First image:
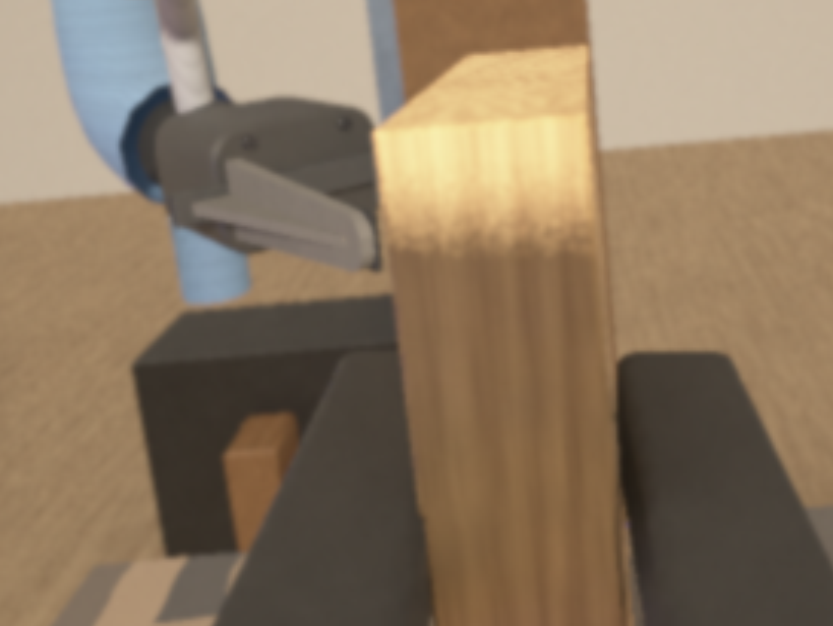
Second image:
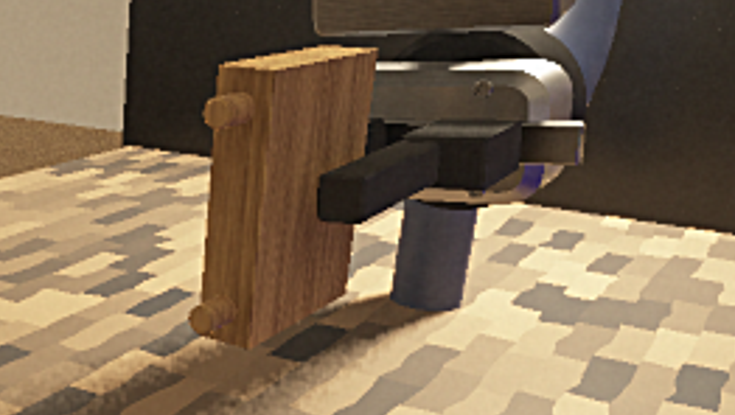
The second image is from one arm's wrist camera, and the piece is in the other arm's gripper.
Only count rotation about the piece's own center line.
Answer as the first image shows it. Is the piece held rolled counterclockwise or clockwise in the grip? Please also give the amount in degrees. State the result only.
Counterclockwise, 5.2 degrees
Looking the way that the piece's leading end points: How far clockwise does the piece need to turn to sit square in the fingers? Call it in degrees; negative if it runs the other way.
5.2
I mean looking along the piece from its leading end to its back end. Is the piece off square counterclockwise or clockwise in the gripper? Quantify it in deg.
Clockwise, 5.2 degrees
